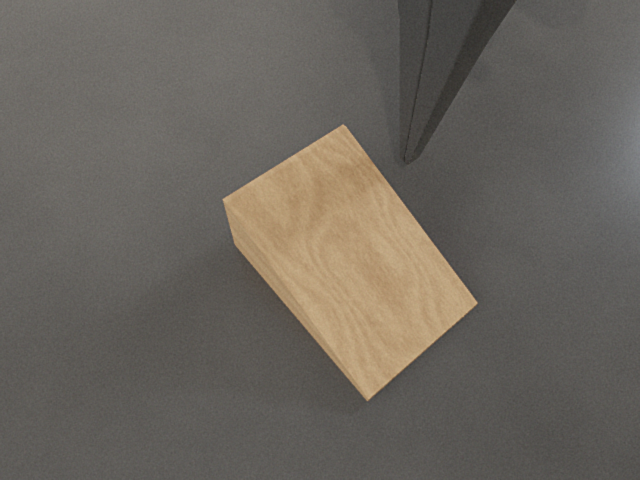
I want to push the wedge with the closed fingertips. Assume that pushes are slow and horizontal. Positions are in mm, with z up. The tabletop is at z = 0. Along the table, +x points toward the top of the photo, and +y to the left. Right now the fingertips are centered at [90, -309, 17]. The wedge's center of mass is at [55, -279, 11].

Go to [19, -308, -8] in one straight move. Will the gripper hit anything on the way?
Yes.
